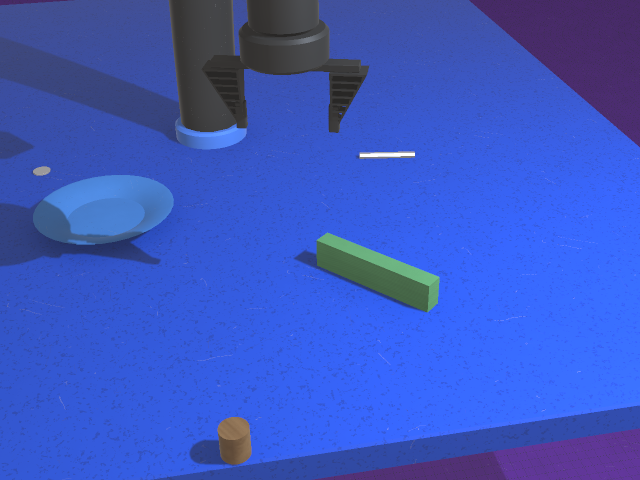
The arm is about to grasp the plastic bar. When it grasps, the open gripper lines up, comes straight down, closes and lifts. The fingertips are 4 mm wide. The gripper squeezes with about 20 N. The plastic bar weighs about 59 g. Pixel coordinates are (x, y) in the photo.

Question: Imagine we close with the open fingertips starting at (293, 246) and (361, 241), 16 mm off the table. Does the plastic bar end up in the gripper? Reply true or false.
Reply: false
